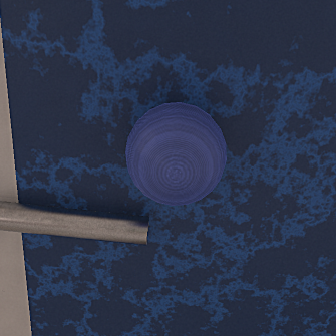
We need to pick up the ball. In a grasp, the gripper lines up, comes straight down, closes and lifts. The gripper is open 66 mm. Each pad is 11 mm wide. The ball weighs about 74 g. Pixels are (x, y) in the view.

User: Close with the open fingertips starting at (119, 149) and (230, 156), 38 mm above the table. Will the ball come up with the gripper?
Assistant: Yes
